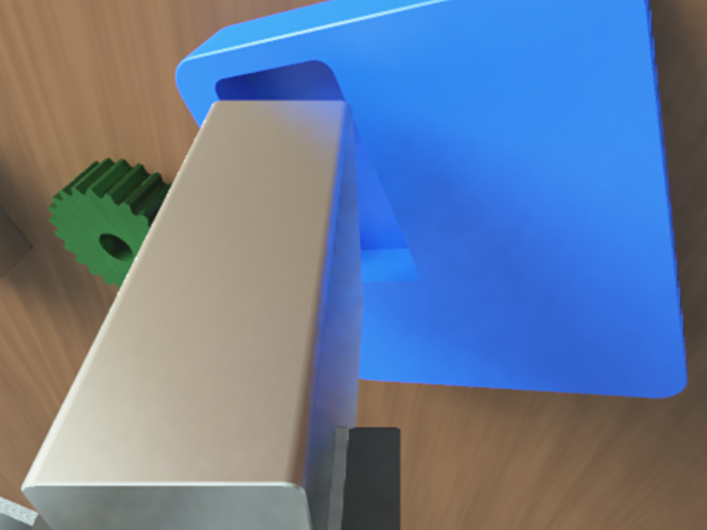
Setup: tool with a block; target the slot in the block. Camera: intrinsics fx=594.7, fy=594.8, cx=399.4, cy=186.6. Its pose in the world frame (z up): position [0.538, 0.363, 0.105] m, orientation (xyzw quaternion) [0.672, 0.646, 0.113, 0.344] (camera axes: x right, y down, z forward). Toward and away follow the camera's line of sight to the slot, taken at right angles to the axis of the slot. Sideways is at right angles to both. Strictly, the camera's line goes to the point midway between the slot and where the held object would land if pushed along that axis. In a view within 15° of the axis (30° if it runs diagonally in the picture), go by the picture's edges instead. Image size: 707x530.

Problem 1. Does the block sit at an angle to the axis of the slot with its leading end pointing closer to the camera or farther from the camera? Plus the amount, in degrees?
10.1 degrees farther
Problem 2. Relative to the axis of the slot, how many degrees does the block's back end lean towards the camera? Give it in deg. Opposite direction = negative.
10.1
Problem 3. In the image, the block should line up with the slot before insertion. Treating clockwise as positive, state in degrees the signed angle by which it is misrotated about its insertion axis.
+19.2°
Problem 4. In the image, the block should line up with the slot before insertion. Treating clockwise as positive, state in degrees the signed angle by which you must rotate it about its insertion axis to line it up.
-19.2°
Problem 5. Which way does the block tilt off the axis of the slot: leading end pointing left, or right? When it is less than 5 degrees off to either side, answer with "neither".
left
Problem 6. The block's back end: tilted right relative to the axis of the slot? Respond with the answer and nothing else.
yes
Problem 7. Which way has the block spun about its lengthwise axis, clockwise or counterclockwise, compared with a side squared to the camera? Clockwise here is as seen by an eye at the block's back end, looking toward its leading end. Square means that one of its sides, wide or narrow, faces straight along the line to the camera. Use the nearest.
counterclockwise
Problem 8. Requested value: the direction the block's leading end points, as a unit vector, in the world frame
[-0.01, -0.29, -0.96]
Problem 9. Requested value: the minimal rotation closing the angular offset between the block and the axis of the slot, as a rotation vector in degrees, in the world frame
[17, -1, 0]
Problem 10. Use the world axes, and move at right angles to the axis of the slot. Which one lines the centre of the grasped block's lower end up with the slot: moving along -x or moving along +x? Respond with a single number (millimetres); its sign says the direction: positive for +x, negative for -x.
1
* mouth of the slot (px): (323, 188)
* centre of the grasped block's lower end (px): (297, 219)
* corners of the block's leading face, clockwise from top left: (209, 100), (352, 100), (363, 308), (256, 308)
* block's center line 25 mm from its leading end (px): (277, 316)
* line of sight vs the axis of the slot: 46.1 degrees
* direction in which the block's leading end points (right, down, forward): [0.00, -0.61, 0.79]
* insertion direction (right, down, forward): [0.29, -0.61, 0.74]
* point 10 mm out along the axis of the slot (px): (304, 218)
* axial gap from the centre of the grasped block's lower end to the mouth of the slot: 12 mm
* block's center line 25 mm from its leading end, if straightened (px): (235, 314)
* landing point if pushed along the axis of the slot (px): (320, 183)
